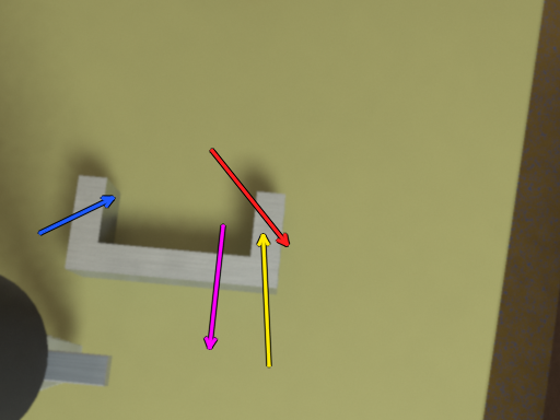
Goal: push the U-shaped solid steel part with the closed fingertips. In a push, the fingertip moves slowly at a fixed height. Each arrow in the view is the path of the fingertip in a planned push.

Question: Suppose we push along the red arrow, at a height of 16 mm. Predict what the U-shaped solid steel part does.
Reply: It slides, and turns clockwise by about 25° (seen from above).
